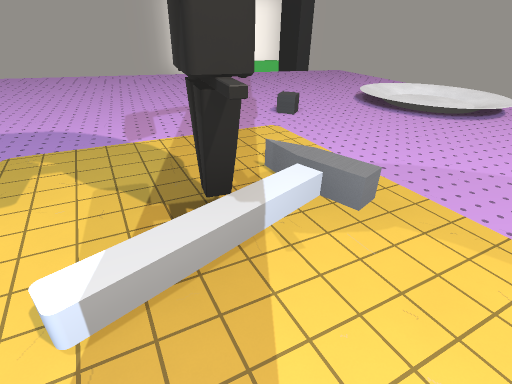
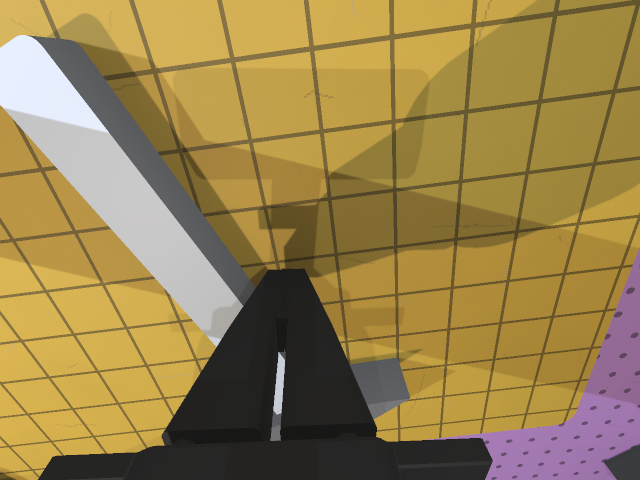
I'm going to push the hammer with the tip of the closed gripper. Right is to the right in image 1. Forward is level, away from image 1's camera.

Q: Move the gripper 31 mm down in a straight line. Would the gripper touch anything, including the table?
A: Yes.
